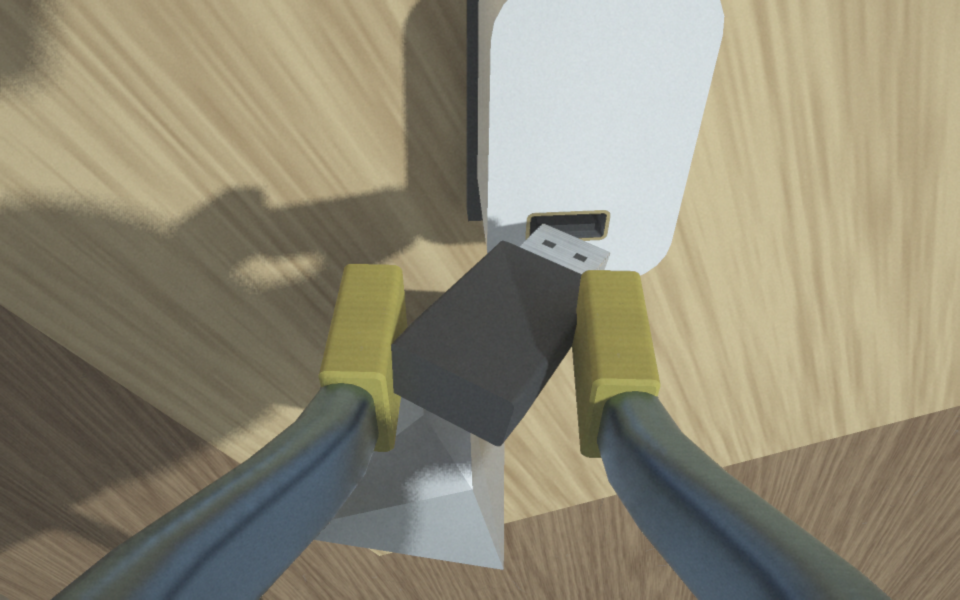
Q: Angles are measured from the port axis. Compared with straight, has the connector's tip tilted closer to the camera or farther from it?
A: Farther from the camera.

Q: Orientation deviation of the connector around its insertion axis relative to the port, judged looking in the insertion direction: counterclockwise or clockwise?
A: clockwise

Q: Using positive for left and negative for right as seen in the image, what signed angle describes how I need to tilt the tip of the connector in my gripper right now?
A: 24°

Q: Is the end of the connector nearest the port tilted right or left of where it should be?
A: right

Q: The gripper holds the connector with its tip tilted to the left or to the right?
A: The tip is tilted to the right.

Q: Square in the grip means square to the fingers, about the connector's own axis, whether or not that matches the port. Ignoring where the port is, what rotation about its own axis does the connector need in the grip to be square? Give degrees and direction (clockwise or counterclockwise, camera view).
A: 13° counterclockwise
